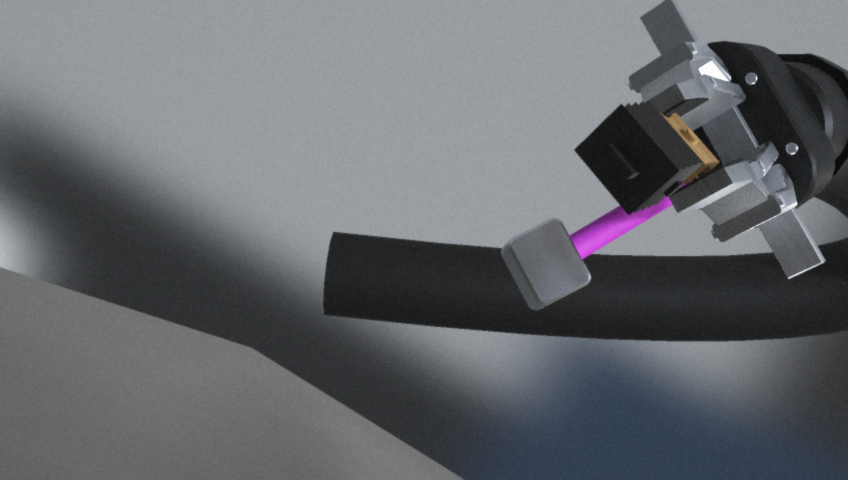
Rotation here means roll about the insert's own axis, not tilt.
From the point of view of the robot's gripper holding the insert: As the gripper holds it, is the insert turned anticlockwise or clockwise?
Clockwise
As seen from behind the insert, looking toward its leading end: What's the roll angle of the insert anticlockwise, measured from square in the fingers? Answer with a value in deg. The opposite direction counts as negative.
-12
